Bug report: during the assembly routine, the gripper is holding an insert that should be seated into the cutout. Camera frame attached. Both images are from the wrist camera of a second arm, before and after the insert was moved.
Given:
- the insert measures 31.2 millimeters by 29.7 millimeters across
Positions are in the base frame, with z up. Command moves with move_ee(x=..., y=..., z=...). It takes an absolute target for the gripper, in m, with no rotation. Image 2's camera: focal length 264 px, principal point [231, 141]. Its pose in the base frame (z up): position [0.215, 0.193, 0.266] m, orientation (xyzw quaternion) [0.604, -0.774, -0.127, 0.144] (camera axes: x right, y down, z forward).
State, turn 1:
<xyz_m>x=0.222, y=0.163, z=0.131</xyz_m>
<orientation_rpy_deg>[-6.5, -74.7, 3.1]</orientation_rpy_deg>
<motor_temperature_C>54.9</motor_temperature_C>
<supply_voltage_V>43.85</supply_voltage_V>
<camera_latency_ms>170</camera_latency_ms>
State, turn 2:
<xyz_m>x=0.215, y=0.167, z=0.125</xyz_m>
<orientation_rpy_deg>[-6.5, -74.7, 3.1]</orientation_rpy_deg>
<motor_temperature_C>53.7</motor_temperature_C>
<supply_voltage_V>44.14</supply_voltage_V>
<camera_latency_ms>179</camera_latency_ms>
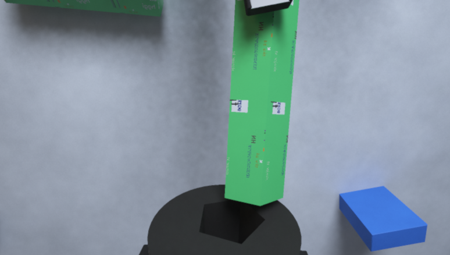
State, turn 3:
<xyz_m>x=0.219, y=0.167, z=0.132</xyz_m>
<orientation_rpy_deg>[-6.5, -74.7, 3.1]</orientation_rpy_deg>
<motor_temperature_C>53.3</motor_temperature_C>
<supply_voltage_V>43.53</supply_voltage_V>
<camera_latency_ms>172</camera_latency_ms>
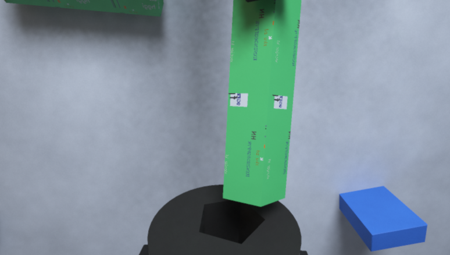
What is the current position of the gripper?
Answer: x=0.219, y=0.167, z=0.132
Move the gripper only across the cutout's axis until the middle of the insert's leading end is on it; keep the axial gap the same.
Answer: move_ee(x=0.222, y=0.178, z=0.138)
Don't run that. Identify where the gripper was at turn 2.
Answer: x=0.215, y=0.167, z=0.125
